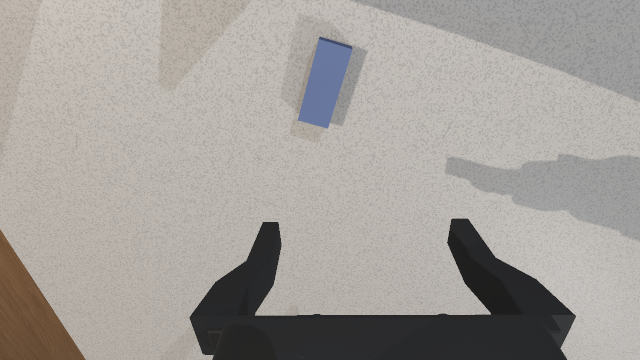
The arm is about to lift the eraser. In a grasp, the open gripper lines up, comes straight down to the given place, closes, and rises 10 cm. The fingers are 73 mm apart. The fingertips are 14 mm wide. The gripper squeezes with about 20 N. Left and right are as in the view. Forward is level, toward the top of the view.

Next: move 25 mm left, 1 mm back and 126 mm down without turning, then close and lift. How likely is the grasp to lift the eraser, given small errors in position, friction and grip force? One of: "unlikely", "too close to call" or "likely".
too close to call

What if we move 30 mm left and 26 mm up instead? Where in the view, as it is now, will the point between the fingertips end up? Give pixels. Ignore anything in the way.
[286, 276]

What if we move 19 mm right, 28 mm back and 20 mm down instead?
[392, 251]

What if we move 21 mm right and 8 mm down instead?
[408, 222]

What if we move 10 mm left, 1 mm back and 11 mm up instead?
[340, 252]
